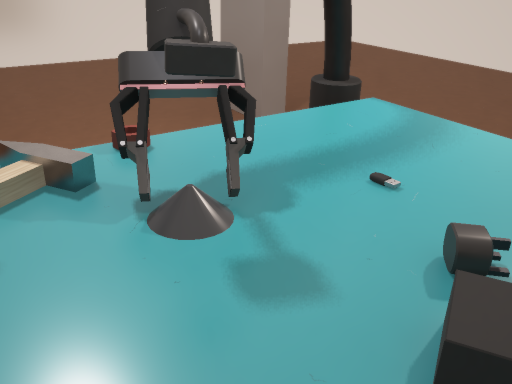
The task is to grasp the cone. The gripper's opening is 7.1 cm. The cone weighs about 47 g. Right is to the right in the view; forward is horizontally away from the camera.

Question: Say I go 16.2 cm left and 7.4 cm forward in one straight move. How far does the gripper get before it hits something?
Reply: About 5.8 cm
